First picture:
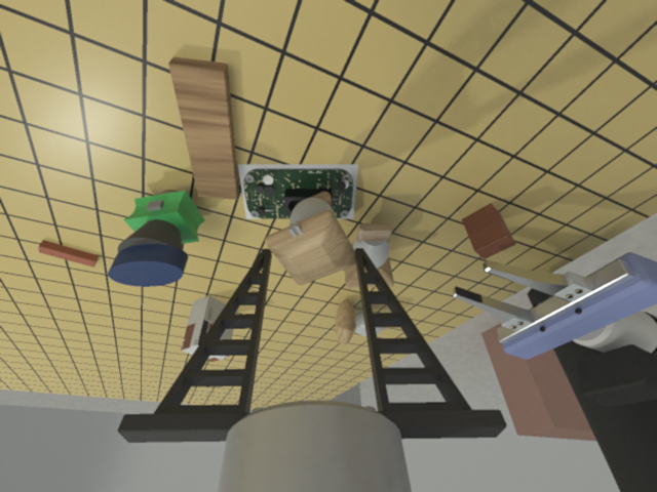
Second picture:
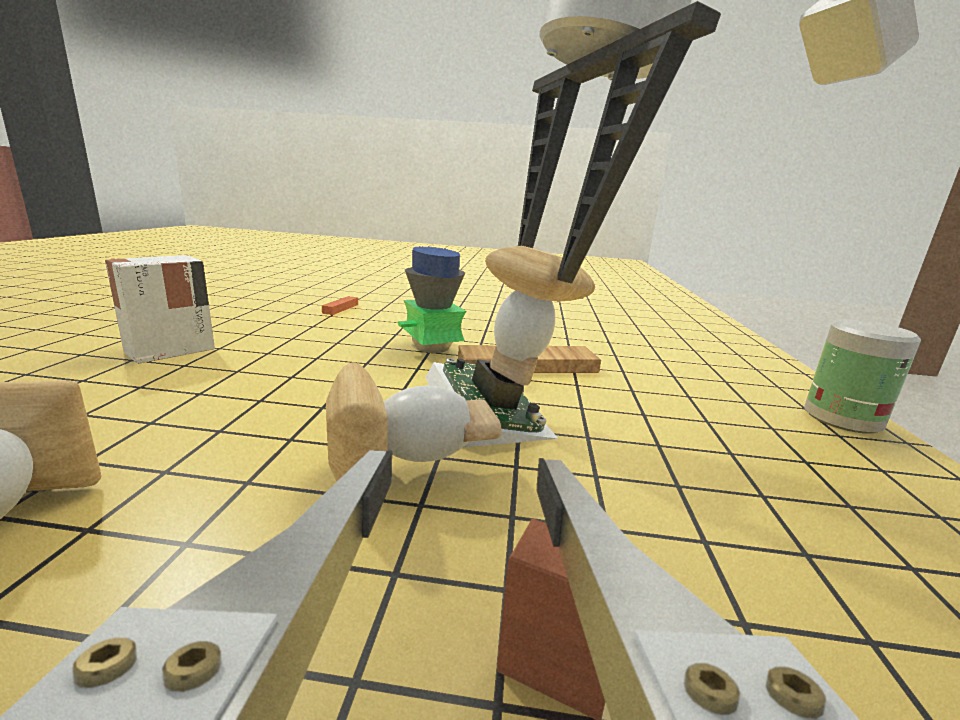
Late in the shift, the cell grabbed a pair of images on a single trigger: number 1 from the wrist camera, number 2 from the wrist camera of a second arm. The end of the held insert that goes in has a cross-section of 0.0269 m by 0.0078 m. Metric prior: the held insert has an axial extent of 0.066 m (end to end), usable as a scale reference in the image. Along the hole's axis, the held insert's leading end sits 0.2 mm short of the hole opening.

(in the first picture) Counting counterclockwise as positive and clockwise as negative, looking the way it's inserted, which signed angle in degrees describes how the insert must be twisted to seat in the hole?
-27°
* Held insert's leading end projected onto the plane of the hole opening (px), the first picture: (313, 201)
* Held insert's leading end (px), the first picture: (313, 201)
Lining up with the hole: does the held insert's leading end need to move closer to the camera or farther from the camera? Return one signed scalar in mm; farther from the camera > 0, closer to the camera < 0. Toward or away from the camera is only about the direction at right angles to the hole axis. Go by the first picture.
4.4
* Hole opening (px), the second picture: (499, 372)
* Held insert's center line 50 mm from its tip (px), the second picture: (537, 283)
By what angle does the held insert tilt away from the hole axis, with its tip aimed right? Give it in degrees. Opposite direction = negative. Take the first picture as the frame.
0
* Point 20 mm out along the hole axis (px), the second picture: (510, 336)
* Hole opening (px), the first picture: (308, 206)
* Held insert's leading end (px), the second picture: (509, 375)
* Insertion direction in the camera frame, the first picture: [-0.02, -0.62, 0.78]
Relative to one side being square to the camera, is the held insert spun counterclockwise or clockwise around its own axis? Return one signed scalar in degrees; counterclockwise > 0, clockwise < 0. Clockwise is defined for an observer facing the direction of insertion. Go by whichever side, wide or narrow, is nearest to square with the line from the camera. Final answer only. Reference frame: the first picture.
27
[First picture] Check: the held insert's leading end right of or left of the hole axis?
Right
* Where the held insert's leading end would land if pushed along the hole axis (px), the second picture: (509, 375)
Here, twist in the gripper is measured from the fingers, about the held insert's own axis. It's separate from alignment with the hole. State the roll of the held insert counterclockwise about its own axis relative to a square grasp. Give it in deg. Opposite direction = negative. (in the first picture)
27
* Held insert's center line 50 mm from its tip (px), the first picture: (313, 244)
